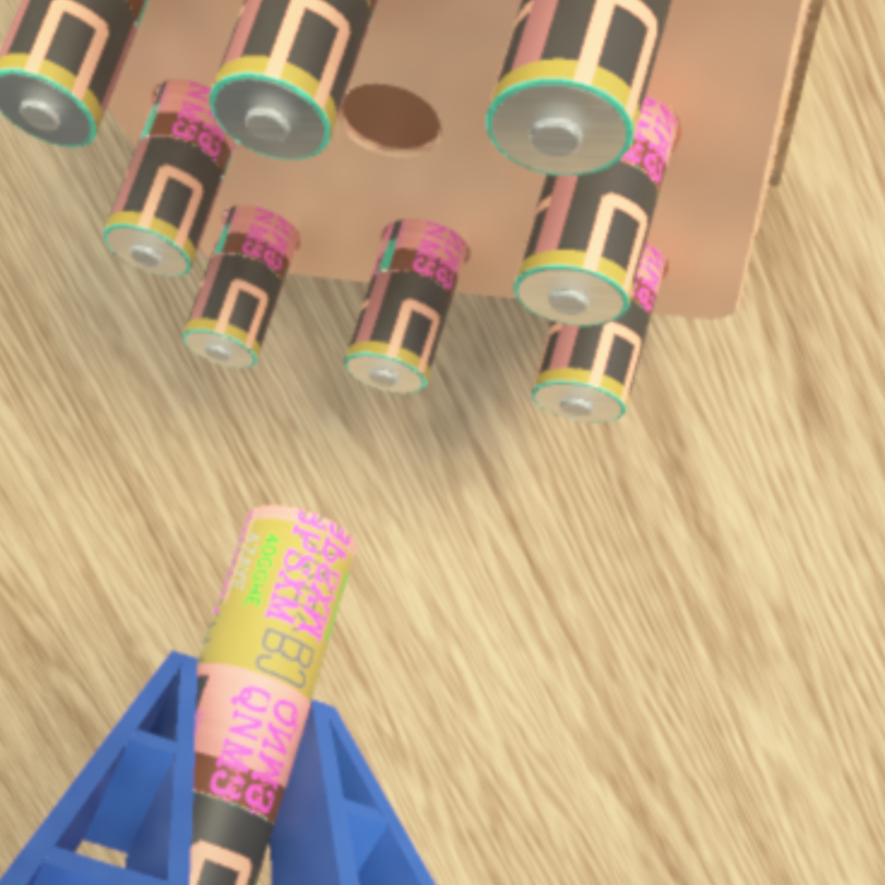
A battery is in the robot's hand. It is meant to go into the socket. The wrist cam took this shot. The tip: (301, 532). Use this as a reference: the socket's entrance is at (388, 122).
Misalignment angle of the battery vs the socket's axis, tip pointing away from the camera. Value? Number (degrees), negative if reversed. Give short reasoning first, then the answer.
If it were straight, the battery would be seen about 77° from end-on
It's seen about 67° from end-on
Its back end leans 77 - 67 = 10° closer to the camera, so its tip points farther from the camera
Answer: 10
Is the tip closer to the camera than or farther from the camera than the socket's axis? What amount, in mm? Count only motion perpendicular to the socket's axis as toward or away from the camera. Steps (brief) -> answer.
Tip at (301, 532), socket at (388, 122)
Gap along the axis ≈ 80.9 mm
Pushed straight in, it lands at (440, 103)
Its miss has a component of 32.6 px closer to the camera
Scale that way ≈ 3.63 px/mm
Offset = 32.6 / 3.63 = 9.0 mm
Answer: 9.0 mm closer
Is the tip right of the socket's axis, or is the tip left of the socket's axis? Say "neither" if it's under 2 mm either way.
Right
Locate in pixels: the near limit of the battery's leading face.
(310, 510)
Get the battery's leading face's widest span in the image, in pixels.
114
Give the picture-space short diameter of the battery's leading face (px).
45
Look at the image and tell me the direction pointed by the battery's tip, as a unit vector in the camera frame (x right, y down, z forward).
[0.31, -0.88, 0.35]
